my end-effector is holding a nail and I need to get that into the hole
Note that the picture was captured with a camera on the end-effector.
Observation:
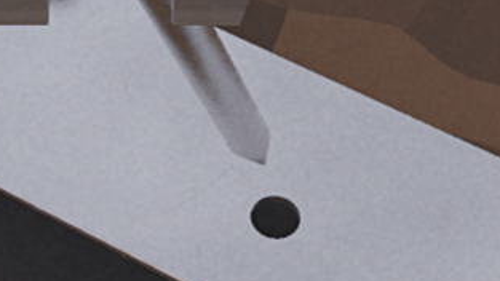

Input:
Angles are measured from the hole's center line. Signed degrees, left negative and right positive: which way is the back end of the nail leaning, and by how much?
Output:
-16°
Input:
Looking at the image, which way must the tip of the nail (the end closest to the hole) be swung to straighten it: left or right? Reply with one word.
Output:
left
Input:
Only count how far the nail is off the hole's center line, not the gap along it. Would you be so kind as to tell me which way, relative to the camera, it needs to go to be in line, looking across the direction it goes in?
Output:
Away from the camera
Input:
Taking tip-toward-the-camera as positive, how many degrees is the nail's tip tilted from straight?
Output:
-13 degrees
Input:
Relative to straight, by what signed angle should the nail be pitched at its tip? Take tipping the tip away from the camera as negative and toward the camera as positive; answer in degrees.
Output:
+13°
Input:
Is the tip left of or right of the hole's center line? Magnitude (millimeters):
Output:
2.8 mm left
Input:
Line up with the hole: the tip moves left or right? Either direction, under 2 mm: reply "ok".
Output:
Right
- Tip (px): (263,162)
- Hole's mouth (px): (275,217)
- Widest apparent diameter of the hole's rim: 51 px
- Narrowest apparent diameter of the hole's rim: 43 px
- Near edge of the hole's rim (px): (271,238)
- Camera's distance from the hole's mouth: 19.0 cm
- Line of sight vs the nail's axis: 26°
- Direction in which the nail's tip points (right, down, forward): [0.31, 0.35, 0.88]
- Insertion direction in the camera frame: [0.00, 0.52, 0.86]
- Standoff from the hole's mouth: 15.8 mm
